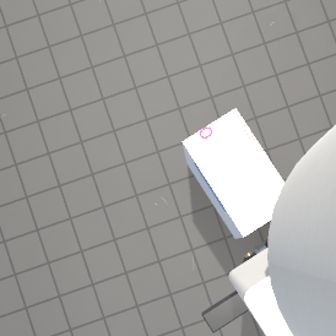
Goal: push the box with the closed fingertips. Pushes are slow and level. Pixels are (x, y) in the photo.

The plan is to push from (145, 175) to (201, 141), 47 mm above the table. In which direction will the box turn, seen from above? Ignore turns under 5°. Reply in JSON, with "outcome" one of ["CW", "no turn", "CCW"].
{"outcome": "CW"}
